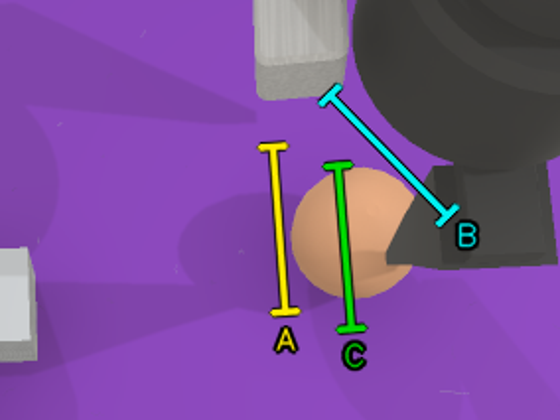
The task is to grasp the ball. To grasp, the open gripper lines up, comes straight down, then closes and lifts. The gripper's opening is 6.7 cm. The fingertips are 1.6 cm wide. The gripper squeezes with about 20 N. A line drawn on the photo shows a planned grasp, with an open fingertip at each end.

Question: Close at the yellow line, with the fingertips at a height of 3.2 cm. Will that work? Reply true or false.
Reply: false
